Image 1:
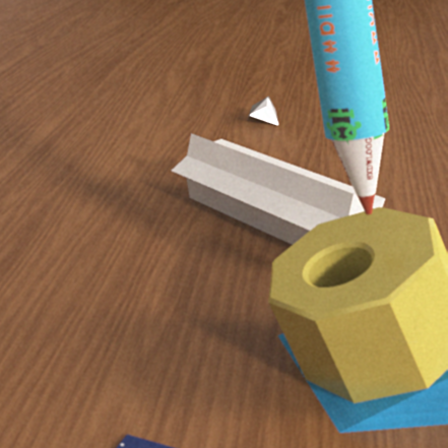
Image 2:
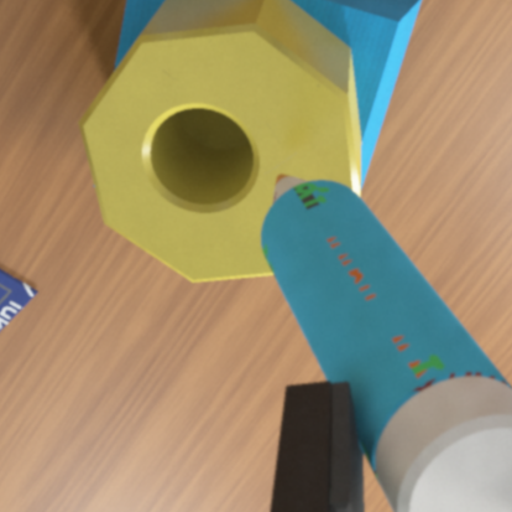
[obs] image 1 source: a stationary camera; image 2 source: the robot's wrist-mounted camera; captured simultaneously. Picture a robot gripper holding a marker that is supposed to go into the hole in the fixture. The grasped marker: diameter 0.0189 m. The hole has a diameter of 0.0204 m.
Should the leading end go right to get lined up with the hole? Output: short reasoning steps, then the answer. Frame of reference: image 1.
Leading end at [368, 213], hole at [338, 263]
Gap along the axis ≈ 8.3 mm
Pushed straight in, it lands at [378, 235]
Its miss has a component of 48.3 px right
Scale that way ≈ 3.3 px/mm
Offset = 48.3 / 3.3 = 14.6 mm
So: no
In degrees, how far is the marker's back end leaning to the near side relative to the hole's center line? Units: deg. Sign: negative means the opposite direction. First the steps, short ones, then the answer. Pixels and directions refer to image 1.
If it were straight, the marker would be seen about 61° from end-on
It's seen about 72° from end-on
Its back end leans 72 - 61 = 11° to the far side, so its leading end points to the near side
So: -11
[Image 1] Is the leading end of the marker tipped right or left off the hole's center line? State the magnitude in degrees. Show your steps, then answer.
Leading end at [368, 213]
50 mm back along its center line: [345, 55]
If it were straight, that would be at [308, 74]
The difference has a component of 43.0 px right
At about 3.48 px/mm, that's 43.0 / 3.48 = 12.4 mm
Its back end leans asin(12.4 / 50) = 14° that way, so its leading end points left
So: 14 degrees left
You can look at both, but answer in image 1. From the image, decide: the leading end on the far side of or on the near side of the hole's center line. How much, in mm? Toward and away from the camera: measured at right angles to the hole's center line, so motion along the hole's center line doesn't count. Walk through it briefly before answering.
Image 1: leading end at [368, 213], hole at [338, 263]
Image 2: leading end at [281, 178], hole at [201, 159]
Let g be the gap along the axis, d the offset away from image 1's camera, and s the offset to the right in image 1
s ≈ 14.6 mm
In image 1 it looks 10.6 mm out along the axis: 0.85 g + 0.52 d - 0.01 s = 10.6
In image 2 it looks -2.3 mm out along the axis: 0.41 g - 0.91 d + 0.06 s = -2.3
Solving: g = 8.2 mm, d = 7.2 mm
So: 7.2 mm to the far side
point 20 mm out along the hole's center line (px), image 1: [314, 211]
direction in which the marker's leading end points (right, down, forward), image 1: [0.19, 0.96, 0.18]
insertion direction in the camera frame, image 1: [0.44, 0.85, 0.30]
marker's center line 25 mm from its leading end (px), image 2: [314, 230]
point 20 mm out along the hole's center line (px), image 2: [184, 202]
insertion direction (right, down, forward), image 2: [0.00, -0.48, 0.88]
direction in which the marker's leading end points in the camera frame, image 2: [-0.30, -0.43, 0.85]
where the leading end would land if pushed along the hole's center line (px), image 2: [284, 161]
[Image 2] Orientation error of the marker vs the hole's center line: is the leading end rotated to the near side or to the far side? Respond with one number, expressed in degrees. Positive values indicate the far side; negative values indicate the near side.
7
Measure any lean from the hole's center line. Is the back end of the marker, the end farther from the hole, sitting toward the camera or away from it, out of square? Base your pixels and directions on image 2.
Toward the camera
